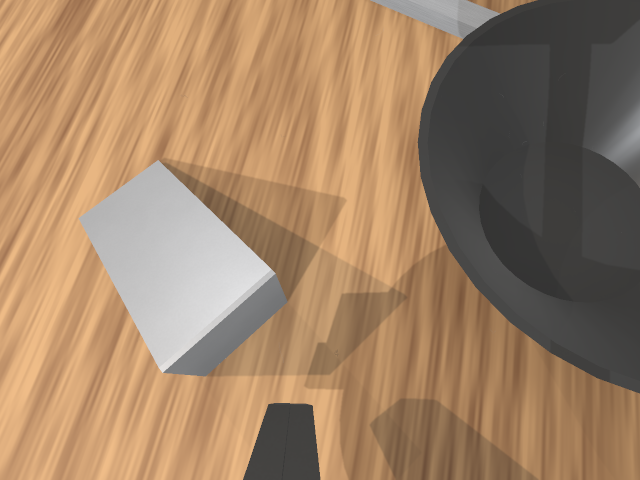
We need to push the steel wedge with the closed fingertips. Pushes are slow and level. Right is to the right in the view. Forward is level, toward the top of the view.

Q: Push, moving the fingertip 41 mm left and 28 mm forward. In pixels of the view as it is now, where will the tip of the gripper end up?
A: [173, 325]

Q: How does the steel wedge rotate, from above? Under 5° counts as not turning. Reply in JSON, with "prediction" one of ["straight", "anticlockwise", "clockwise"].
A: {"prediction": "clockwise"}
